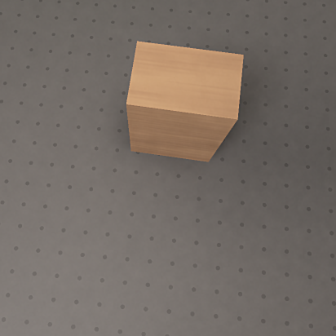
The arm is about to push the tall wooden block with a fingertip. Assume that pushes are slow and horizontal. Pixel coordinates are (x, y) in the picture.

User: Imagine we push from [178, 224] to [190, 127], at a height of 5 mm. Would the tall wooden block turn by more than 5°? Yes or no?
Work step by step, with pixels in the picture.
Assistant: In the picture, it goes mostly up.
The center of mass is at [178, 110]. Projected to the push's height, it's at [173, 129].
The push's line passes right of the center of mass.
Pushing up, right of the center of mass, turns it counterclockwise.
Answer: Yes
